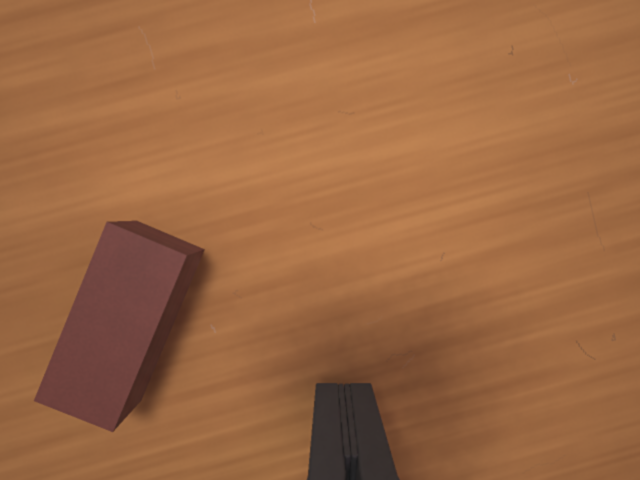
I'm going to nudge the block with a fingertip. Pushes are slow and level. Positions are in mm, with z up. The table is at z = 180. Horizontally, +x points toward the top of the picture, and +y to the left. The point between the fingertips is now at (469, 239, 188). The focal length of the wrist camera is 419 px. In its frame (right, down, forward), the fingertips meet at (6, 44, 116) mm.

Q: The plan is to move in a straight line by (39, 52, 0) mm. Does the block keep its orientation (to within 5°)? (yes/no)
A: no

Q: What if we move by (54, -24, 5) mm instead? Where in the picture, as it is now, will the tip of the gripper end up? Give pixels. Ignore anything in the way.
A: (438, 202)
